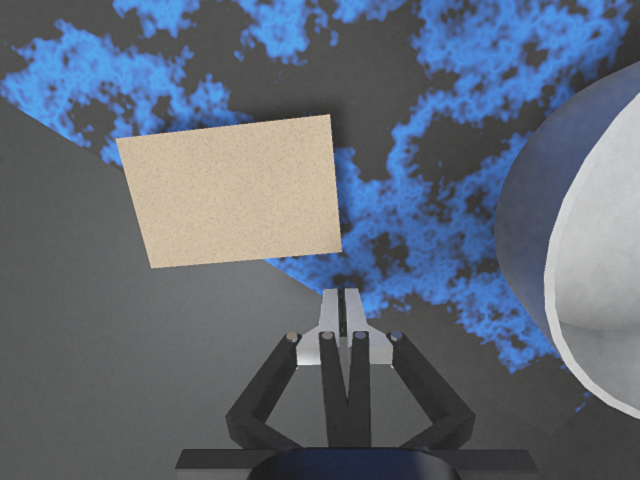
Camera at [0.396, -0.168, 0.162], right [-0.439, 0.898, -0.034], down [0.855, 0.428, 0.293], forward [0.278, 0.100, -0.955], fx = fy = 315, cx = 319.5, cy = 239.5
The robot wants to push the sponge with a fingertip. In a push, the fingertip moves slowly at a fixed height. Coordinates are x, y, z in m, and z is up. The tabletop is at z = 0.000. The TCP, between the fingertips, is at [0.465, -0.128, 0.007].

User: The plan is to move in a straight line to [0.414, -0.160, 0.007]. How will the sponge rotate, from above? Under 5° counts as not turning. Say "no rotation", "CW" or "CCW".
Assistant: CCW
